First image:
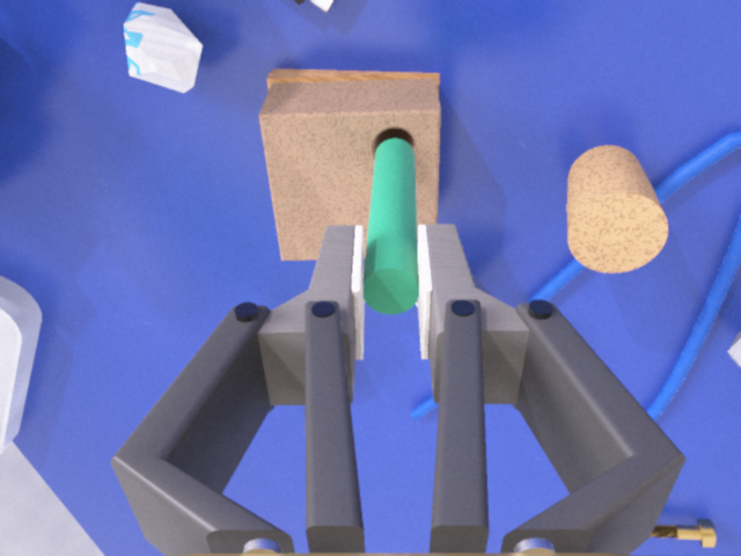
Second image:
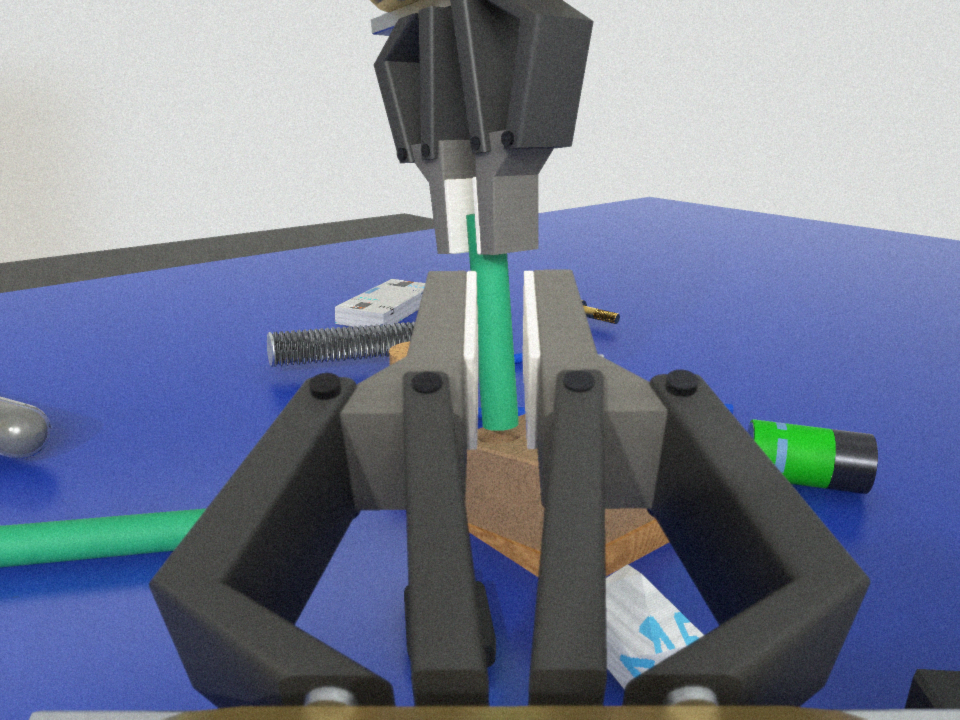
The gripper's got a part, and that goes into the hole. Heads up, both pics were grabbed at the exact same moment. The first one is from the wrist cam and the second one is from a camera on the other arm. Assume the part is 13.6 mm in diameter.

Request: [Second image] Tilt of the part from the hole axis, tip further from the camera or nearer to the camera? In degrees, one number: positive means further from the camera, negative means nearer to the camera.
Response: 3
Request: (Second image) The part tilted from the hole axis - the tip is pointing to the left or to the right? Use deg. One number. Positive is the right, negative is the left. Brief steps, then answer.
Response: Tip at [500, 424]
50 mm back along its center line: [491, 293]
If it were straight, that would be at [492, 292]
The difference has a component of 1.0 px to the left
At about 2.76 px/mm, that's 1.0 / 2.76 = 0.4 mm
Its rear end leans asin(0.4 / 50) = 0° that way
So: 0
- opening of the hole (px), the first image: [394, 148]
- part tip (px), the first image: [394, 157]
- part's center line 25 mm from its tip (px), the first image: [393, 190]
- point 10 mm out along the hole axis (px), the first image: [395, 161]
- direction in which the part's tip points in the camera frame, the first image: [0.04, -0.58, 0.81]
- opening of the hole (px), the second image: [499, 436]
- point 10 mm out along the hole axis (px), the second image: [497, 411]
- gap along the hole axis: 4.4 mm
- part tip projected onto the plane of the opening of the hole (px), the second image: [501, 436]
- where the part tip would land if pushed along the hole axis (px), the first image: [394, 151]
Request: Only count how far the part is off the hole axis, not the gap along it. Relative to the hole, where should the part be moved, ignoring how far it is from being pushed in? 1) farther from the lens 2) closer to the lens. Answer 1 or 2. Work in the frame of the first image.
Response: 2
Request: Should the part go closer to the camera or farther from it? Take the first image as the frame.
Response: Closer
